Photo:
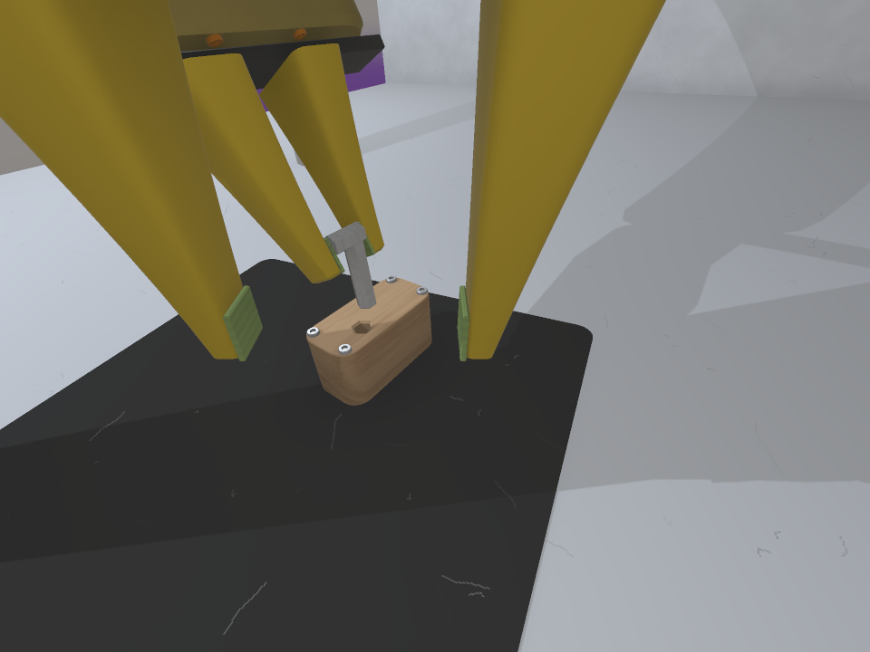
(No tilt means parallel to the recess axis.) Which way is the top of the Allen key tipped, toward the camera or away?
away

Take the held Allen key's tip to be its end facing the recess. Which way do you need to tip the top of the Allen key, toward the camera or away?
toward

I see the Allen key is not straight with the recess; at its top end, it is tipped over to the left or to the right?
It is tipped to the left.

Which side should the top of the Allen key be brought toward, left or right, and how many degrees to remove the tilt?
Right, 2°

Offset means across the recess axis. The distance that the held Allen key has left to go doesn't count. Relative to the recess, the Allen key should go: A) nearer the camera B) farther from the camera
B

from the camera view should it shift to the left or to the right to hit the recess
to the left
